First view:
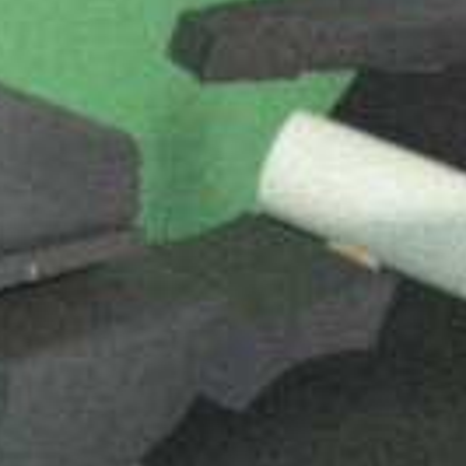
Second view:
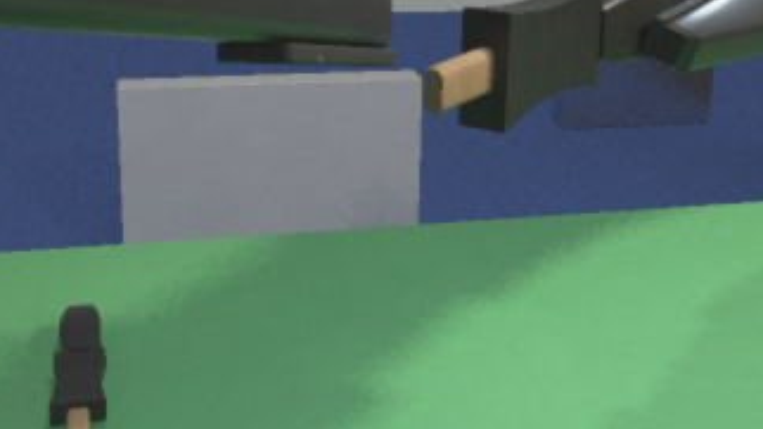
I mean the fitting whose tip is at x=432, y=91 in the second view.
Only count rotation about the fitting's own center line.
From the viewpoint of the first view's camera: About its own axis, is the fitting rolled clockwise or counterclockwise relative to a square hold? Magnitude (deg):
19.4 degrees clockwise
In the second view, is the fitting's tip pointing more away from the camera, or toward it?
Toward
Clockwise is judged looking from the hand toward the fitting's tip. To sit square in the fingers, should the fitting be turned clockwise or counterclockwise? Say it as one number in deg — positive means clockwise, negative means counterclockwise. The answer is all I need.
-19.4
